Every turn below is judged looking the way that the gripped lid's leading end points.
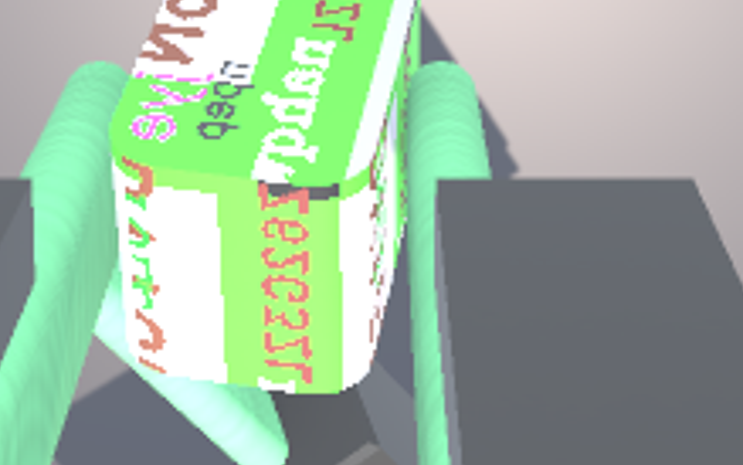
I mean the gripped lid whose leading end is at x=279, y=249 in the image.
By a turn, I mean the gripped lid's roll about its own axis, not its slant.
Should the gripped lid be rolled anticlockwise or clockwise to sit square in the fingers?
anticlockwise
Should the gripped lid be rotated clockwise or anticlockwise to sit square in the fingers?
anticlockwise
